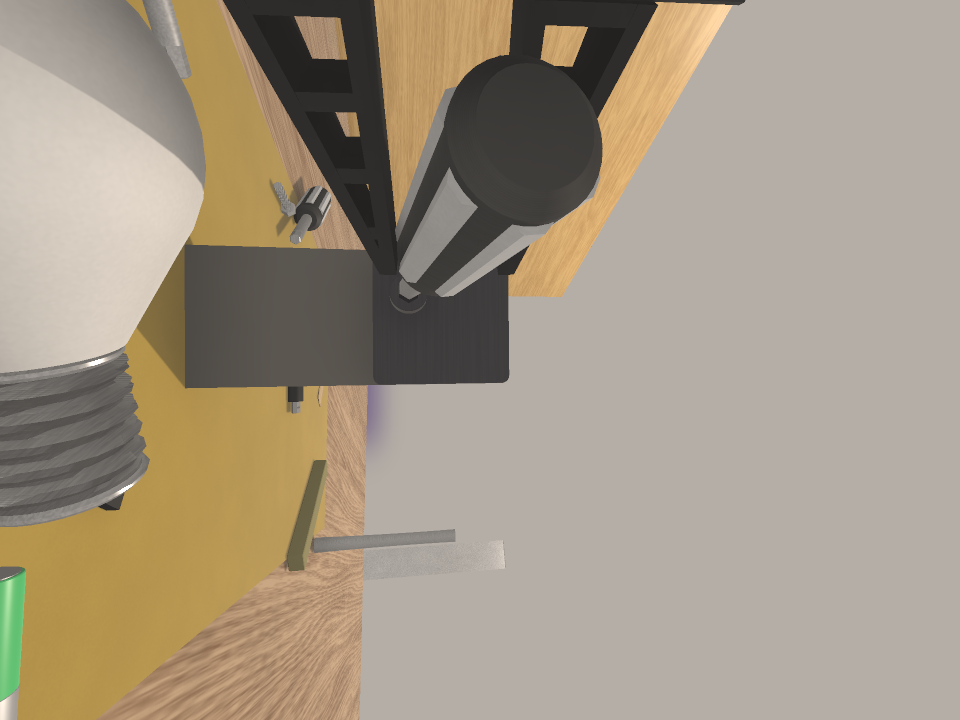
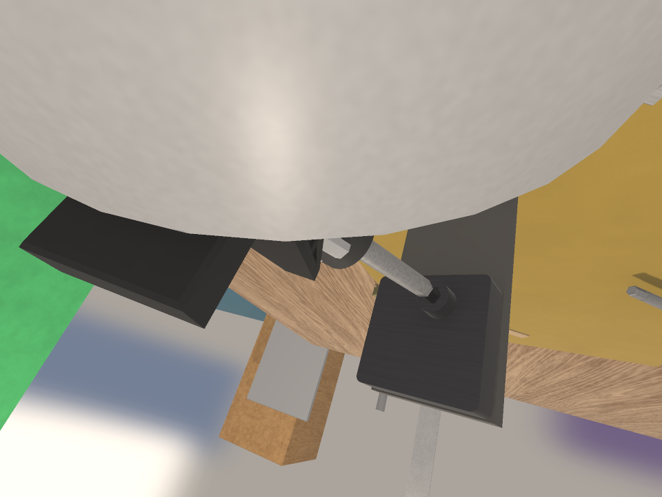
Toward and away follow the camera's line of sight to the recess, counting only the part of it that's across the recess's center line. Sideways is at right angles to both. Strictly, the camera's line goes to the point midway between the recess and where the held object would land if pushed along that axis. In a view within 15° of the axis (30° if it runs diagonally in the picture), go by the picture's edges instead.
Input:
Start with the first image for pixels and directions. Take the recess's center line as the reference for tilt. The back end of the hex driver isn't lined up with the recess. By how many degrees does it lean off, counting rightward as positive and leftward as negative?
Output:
+7°
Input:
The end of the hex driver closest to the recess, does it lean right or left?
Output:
It leans left.
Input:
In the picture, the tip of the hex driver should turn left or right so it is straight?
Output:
right
